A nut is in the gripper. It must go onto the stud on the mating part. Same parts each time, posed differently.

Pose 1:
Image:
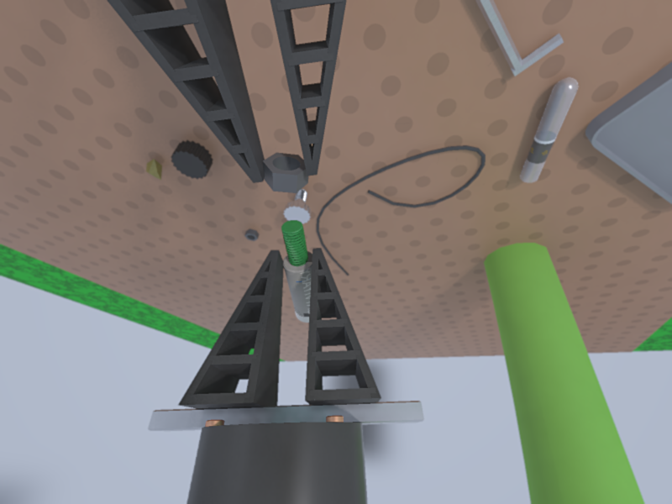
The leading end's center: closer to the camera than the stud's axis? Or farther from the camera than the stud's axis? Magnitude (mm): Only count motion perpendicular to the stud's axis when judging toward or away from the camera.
Farther, 7.7 mm
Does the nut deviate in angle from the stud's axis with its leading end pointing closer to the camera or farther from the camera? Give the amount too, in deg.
Farther, 6.4 degrees
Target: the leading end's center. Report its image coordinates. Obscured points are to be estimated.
[286, 181]
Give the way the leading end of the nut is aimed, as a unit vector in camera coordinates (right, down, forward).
[-0.14, 0.68, 0.72]

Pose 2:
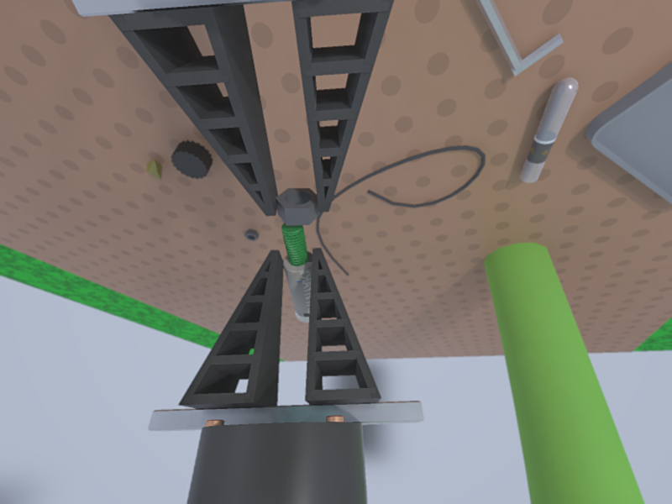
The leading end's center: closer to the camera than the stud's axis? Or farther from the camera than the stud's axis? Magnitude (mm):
Farther, 0.6 mm
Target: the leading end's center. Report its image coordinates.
[299, 214]
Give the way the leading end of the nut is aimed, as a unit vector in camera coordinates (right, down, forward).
[-0.02, 0.74, 0.67]

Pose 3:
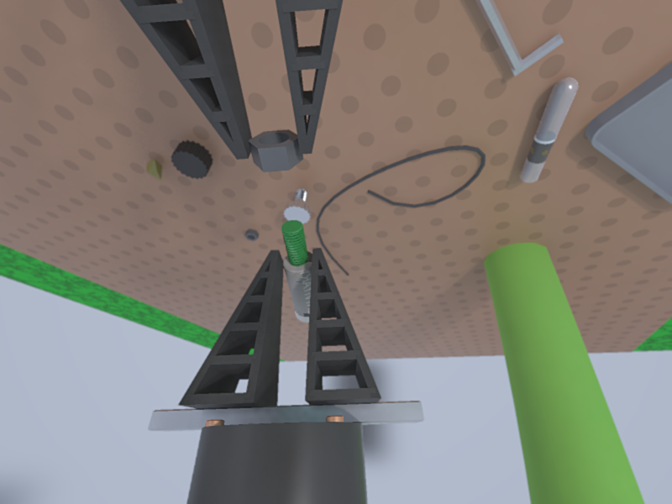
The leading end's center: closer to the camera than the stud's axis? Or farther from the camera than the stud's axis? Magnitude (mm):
0.0 mm
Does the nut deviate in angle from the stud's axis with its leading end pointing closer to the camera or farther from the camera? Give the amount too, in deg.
Farther, 0.1 degrees
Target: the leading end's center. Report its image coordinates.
[278, 161]
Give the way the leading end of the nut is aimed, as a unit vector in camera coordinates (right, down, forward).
[0.06, 0.74, 0.68]

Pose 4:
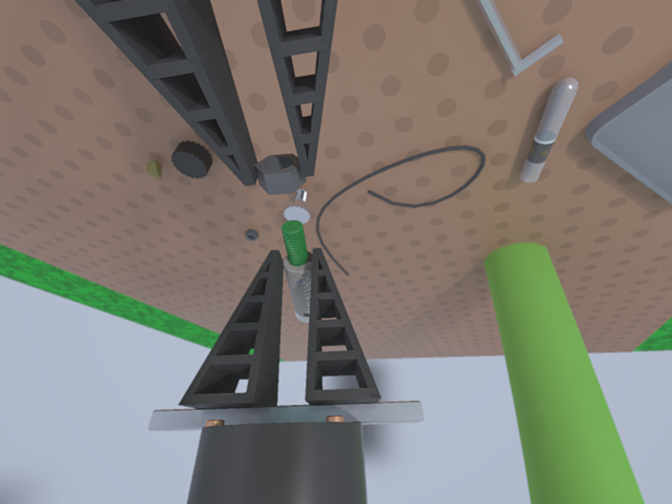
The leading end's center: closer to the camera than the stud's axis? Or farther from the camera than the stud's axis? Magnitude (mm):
Closer, 0.2 mm
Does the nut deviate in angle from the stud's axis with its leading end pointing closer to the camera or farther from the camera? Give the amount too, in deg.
0.0 degrees
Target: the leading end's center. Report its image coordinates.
[283, 183]
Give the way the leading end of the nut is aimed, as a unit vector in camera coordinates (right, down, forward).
[0.06, 0.74, 0.67]

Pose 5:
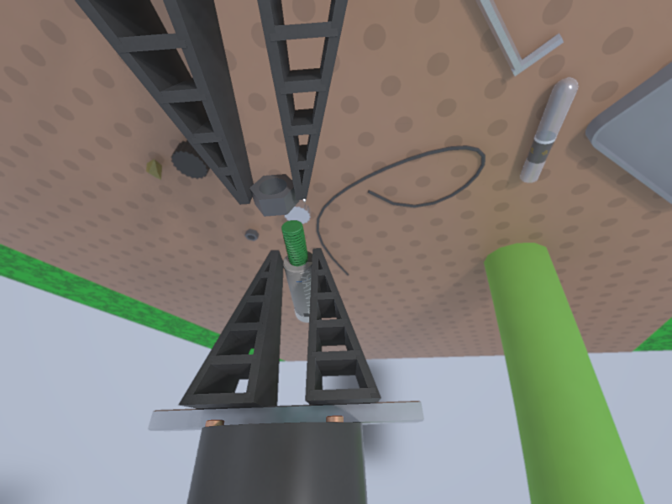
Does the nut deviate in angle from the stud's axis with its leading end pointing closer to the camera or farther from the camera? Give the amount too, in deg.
Farther, 6.1 degrees
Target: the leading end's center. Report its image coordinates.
[277, 203]
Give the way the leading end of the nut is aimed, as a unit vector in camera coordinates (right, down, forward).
[0.05, 0.66, 0.75]

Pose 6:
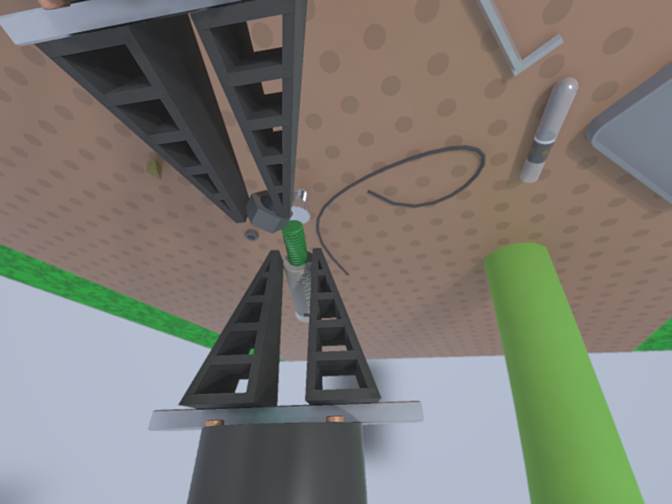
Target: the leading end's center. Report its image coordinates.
[265, 218]
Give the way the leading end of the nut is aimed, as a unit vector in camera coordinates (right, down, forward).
[-0.51, 0.67, 0.54]

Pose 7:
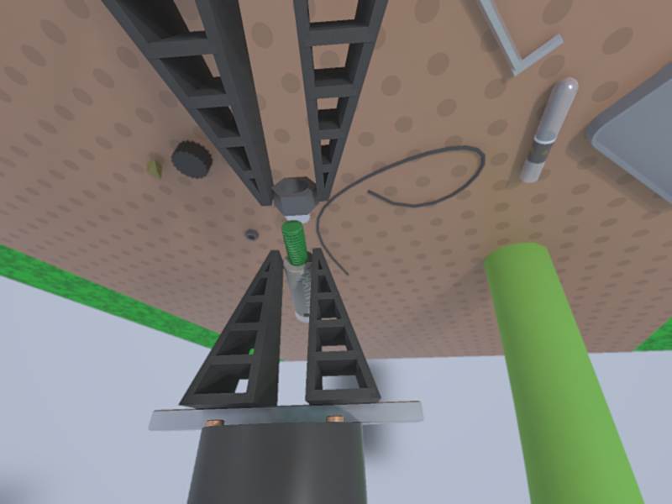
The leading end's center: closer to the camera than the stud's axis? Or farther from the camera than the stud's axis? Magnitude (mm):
Closer, 2.1 mm
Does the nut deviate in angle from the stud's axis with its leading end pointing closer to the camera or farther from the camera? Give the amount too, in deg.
Closer, 0.7 degrees
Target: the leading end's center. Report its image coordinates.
[297, 205]
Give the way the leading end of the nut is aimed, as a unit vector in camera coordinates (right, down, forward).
[0.03, 0.75, 0.66]

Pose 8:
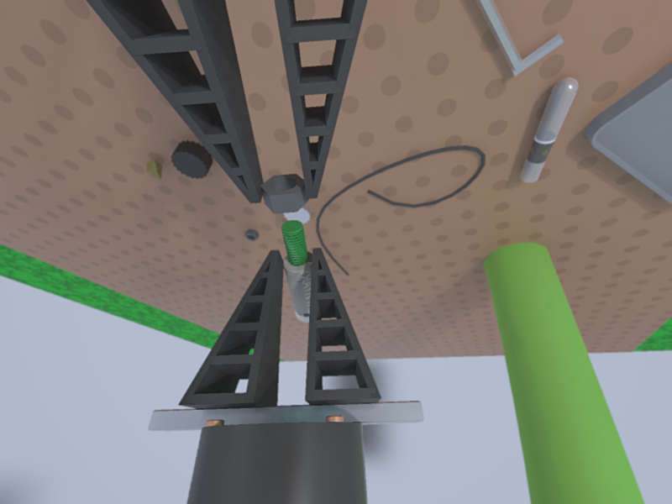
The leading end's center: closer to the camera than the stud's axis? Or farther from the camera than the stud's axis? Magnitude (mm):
0.0 mm
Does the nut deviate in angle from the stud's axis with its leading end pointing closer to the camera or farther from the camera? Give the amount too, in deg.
0.0 degrees
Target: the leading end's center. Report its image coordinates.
[287, 202]
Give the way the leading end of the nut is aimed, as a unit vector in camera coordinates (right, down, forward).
[0.06, 0.74, 0.67]
